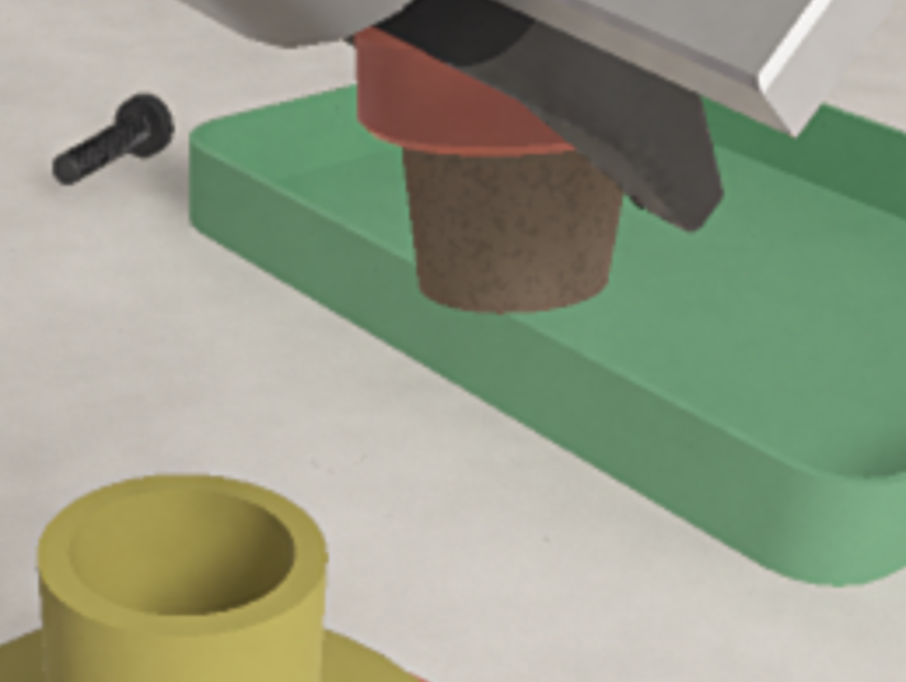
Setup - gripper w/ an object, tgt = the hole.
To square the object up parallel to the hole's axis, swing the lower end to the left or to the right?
left
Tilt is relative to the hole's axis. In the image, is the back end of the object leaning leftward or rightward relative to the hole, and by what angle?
Leftward, 5°
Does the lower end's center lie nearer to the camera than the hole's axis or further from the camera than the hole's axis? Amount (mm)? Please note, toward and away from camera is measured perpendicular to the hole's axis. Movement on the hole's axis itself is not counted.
28 mm further
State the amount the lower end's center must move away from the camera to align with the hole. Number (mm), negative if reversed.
-28
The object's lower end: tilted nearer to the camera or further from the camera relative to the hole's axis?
nearer
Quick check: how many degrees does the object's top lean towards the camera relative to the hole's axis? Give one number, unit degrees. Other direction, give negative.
-6
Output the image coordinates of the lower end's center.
x=512, y=281
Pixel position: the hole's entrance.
x=182, y=549
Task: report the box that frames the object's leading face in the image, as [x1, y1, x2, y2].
[419, 252, 607, 313]
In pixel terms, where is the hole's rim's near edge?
x=168, y=615
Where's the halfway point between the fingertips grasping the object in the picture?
x=543, y=128
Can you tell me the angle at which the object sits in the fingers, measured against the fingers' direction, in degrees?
51
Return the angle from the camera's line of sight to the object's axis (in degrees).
71
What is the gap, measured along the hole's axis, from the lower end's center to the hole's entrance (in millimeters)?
17
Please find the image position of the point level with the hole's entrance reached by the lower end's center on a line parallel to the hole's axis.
x=491, y=429
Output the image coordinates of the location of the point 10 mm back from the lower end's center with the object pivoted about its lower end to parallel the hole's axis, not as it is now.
x=525, y=187
